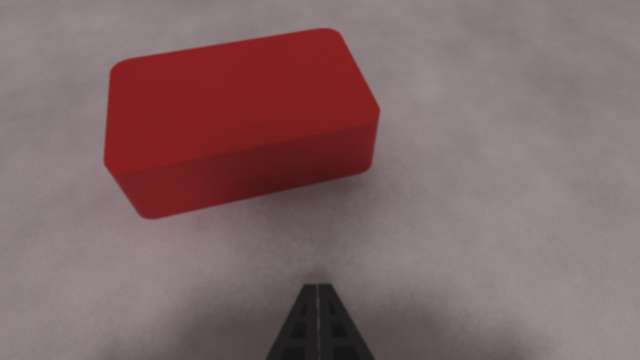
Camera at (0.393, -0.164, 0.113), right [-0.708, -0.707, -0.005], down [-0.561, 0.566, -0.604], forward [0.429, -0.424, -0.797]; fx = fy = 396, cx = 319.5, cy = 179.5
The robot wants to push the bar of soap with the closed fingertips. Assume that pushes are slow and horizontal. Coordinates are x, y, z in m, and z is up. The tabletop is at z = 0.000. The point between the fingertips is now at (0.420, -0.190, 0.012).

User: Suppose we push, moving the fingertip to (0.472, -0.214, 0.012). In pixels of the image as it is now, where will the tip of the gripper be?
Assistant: (259, 147)

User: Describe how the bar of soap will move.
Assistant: It slides along with almost no turn.
